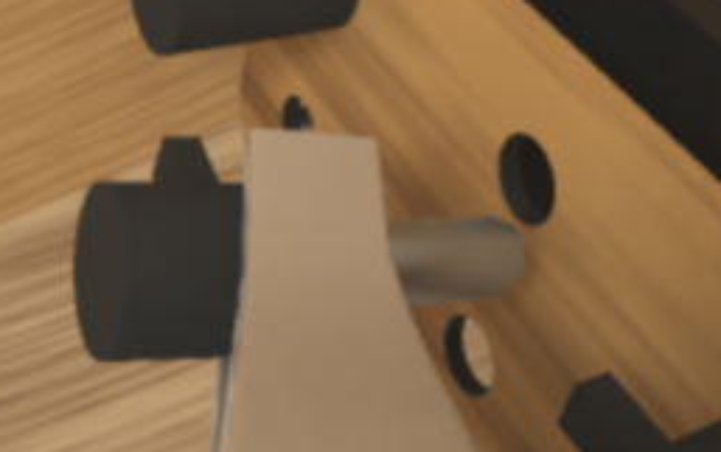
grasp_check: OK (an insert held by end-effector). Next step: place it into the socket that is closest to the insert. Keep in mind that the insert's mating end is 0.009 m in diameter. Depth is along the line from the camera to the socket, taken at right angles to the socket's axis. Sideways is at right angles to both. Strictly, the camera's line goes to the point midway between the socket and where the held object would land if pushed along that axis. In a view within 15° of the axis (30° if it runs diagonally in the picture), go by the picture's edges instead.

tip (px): (507, 255)
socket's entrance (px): (525, 179)
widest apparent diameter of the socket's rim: 92 px
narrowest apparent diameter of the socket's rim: 53 px
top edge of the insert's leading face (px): (504, 224)
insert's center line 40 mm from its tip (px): (144, 271)
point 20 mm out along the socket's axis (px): (366, 221)
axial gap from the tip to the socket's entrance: 5 mm
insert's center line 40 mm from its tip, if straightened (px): (151, 346)
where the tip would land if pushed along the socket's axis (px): (544, 243)
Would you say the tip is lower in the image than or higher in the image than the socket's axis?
lower
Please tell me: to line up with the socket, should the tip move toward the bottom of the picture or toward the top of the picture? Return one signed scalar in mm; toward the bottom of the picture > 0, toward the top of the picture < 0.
-7
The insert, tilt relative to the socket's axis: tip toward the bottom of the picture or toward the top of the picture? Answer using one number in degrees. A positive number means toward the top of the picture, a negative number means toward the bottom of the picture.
-10
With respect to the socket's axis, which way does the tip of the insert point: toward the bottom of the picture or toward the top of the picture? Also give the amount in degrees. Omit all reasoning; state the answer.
down, 10°
